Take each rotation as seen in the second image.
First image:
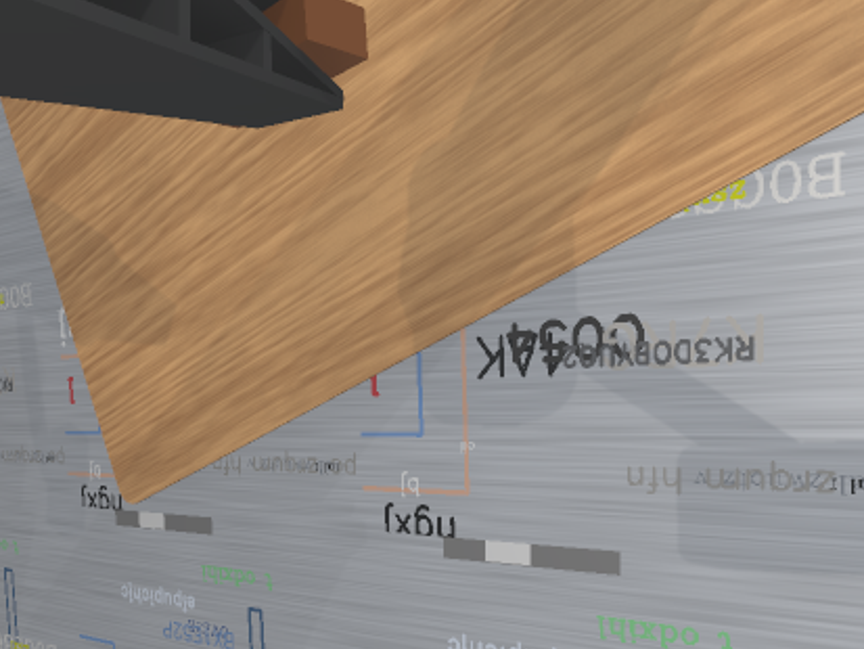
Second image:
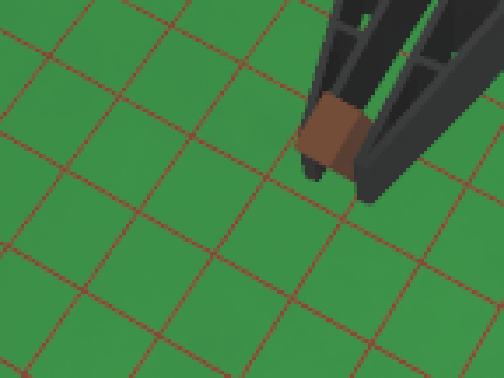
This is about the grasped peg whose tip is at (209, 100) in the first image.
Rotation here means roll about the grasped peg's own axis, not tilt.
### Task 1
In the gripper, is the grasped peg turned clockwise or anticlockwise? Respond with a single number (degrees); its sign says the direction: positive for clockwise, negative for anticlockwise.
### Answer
+5
